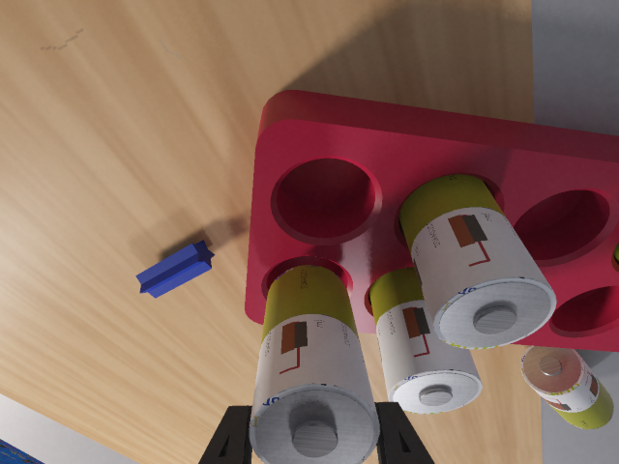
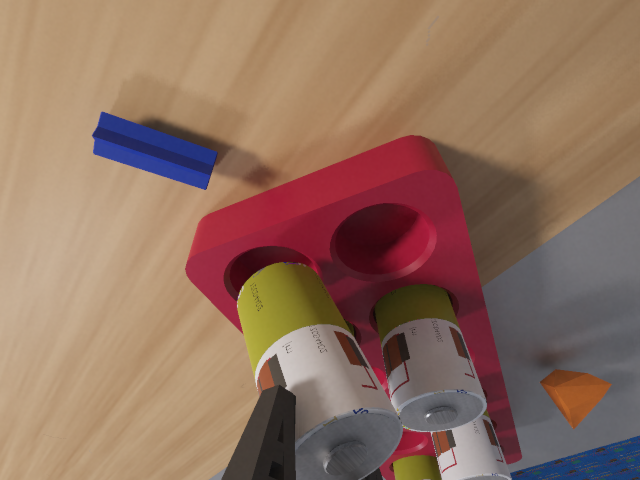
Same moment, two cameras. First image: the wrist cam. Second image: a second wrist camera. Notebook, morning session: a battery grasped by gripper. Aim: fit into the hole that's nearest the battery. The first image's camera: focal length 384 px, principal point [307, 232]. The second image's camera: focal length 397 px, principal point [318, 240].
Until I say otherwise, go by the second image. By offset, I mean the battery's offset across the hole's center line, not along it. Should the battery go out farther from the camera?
Yes
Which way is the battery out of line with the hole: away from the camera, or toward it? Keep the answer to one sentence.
It is out of line toward the camera.
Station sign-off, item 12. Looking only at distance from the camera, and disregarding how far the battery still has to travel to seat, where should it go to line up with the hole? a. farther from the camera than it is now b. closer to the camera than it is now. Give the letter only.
a
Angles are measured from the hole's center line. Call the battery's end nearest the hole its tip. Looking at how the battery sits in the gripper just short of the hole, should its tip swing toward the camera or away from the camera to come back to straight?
Its tip should swing 12° toward the camera.
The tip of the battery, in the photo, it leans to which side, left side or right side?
left
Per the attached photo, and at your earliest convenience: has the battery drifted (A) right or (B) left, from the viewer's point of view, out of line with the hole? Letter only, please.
A
